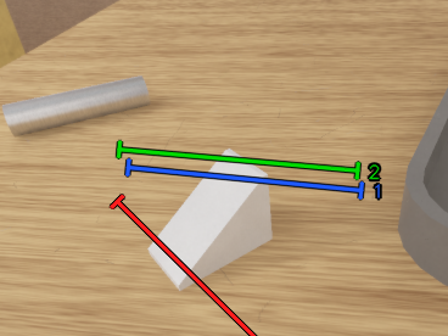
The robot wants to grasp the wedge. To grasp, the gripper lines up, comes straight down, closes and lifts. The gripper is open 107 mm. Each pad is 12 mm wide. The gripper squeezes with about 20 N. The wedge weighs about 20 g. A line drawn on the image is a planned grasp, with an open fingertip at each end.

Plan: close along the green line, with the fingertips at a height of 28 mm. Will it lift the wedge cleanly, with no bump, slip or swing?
No.
